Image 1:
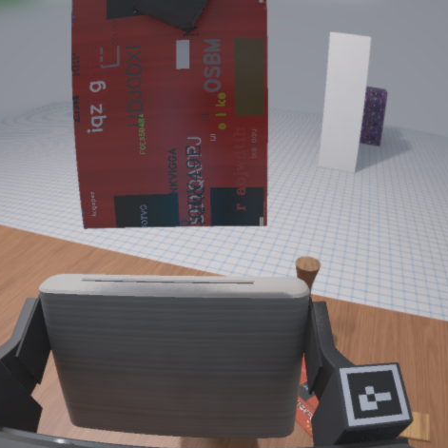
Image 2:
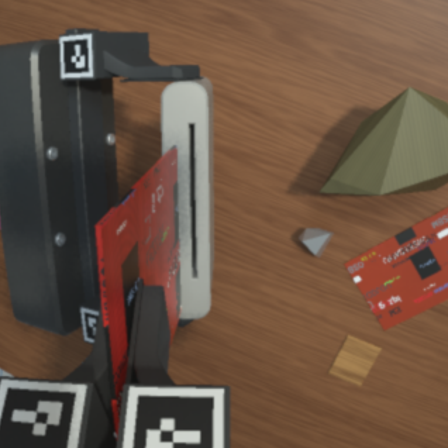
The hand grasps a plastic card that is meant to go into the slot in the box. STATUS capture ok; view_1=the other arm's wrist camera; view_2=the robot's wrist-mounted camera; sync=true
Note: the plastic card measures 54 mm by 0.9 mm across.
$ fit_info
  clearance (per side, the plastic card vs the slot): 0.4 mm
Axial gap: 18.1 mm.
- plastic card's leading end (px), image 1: (171, 226)
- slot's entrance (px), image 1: (165, 281)
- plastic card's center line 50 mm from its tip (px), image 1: (165, 48)
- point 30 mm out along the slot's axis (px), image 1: (160, 183)
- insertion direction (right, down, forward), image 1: [-0.01, 0.95, 0.31]
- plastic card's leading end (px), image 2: (177, 230)
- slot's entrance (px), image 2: (192, 204)
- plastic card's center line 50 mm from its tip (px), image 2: (148, 294)
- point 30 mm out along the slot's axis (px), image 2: (186, 231)
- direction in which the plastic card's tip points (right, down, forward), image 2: [0.05, -0.27, 0.96]
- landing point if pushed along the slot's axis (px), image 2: (182, 214)
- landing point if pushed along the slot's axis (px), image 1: (174, 285)
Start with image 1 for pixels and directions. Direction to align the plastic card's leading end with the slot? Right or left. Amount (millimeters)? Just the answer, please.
left, 3 mm
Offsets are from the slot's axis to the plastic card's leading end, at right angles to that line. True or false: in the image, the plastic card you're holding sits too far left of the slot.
False
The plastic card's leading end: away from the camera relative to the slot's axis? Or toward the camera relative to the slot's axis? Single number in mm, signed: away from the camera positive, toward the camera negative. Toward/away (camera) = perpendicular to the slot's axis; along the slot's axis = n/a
-4
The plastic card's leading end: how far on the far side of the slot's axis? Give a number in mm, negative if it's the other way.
-4
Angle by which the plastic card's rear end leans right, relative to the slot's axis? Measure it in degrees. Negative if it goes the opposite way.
-1
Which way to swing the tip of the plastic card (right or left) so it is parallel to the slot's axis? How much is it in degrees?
left, 1°
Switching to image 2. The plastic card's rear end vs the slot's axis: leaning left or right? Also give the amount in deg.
left, 3°
